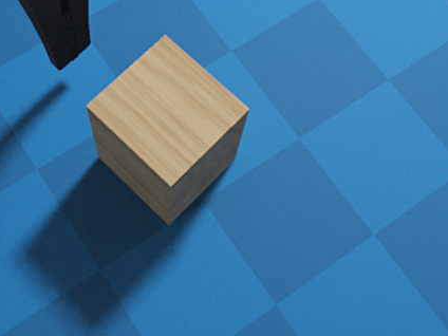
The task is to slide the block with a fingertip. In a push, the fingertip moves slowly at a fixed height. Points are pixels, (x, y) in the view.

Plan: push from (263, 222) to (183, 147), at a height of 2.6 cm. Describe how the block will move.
It slides along with almost no turn.
